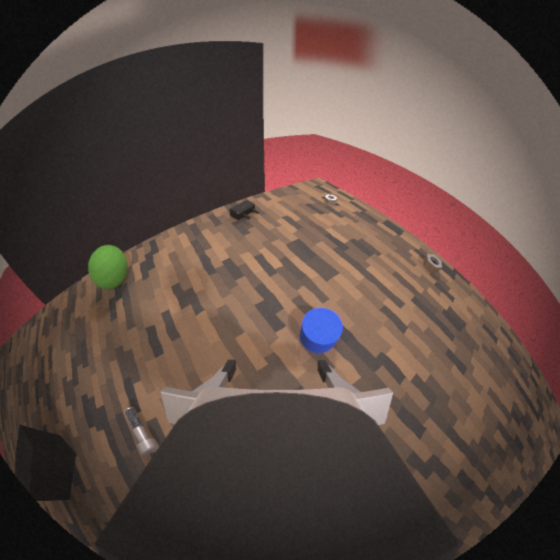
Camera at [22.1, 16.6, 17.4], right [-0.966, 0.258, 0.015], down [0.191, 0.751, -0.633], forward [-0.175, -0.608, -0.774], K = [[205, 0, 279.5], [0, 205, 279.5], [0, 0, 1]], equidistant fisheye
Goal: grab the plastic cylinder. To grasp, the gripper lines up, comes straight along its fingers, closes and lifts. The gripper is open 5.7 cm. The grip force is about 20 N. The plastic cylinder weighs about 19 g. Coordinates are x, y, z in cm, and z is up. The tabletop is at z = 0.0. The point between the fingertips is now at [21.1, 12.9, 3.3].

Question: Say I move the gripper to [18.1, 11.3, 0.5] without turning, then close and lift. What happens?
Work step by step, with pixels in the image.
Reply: Open fingertips: [272, 349] and [337, 347]
Their height above the table: 0.5 cm
Way in: clear.
The fingers overlap it by 0.7 cm from their tips.
They only catch its edge, so the first finger pushes it aside.
Answer: A finger catches its edge, and pushes it aside.

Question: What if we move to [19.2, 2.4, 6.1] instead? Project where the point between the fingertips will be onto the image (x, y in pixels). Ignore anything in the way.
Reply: [268, 234]

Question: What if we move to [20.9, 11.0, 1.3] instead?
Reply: [273, 350]
